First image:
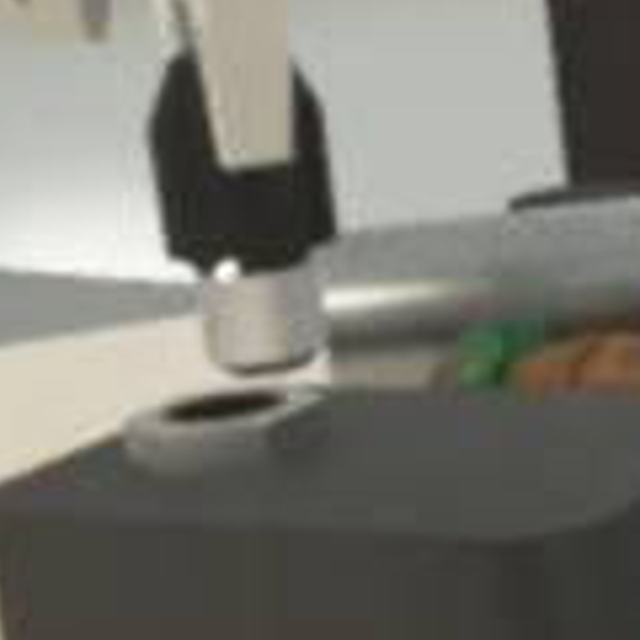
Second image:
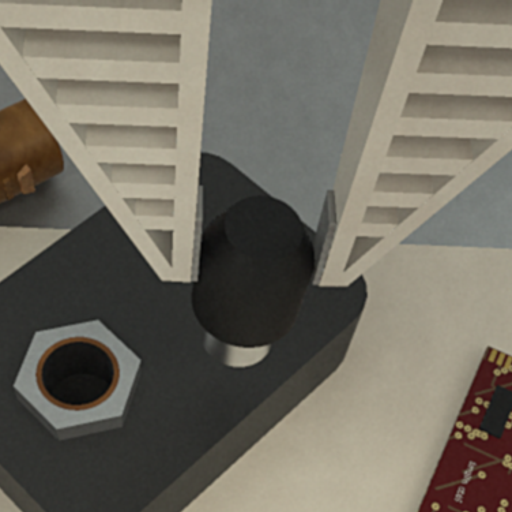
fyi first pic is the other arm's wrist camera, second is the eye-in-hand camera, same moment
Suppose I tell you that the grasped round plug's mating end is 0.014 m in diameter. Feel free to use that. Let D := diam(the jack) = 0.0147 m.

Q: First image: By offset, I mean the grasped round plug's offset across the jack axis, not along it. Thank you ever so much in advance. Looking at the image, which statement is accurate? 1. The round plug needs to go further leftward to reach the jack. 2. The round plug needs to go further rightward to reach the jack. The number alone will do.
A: 1
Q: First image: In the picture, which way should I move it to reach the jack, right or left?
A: left
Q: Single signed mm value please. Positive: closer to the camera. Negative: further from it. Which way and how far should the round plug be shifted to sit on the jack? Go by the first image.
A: -30.5
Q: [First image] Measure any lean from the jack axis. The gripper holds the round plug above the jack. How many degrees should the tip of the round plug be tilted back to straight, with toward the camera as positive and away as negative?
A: +3°
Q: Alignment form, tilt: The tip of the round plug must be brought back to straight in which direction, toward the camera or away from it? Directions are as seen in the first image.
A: The tip must be brought back 3° toward the camera.
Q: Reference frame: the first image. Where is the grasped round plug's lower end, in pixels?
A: (269, 365)
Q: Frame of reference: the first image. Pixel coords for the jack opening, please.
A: (224, 407)
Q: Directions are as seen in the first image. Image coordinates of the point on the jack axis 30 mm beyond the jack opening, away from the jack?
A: (188, 173)
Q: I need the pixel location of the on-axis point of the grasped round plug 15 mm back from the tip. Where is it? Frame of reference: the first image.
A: (251, 236)
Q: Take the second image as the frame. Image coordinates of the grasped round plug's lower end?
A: (235, 340)
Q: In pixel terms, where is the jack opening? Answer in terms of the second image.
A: (77, 373)
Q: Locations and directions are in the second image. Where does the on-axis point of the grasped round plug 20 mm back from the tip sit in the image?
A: (250, 282)
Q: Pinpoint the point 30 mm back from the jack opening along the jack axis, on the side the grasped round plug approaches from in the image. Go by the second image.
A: (65, 290)
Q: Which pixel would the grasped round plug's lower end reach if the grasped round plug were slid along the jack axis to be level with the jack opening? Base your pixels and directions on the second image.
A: (230, 367)
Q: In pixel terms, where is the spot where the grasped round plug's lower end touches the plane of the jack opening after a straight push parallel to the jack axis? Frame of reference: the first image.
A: (282, 457)
